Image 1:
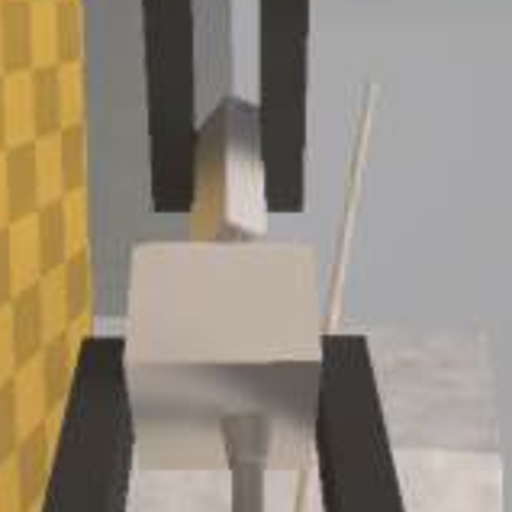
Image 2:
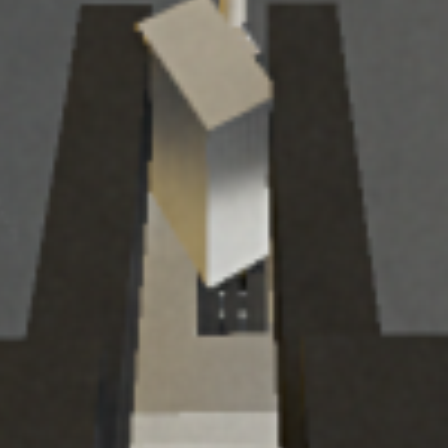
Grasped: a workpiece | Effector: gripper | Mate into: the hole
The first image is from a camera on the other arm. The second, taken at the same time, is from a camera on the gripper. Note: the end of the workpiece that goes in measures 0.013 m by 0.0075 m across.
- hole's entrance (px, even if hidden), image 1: (244, 300)
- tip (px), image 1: (227, 247)
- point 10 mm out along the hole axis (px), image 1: (243, 249)
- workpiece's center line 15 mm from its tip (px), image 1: (226, 179)
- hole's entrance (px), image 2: (232, 275)
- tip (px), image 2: (208, 224)
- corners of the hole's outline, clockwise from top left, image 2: (197, 220), (267, 220), (270, 334), (195, 335)
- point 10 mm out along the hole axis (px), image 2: (233, 225)
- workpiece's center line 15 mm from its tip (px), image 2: (207, 142)
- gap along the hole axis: 10.3 mm
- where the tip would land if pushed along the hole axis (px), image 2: (208, 276)
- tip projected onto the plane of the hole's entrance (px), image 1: (227, 299)
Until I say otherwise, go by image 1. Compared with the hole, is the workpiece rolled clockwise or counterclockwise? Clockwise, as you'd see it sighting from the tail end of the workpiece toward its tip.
counterclockwise
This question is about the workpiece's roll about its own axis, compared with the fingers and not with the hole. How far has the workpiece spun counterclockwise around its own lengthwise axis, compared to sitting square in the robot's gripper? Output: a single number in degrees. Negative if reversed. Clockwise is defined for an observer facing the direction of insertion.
30
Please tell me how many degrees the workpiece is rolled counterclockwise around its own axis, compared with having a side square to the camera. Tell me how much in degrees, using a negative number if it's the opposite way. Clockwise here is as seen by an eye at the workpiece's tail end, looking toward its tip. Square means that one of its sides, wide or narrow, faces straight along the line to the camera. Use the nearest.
30
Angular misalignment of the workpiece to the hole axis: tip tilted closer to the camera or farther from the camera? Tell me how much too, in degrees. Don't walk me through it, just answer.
0 deg
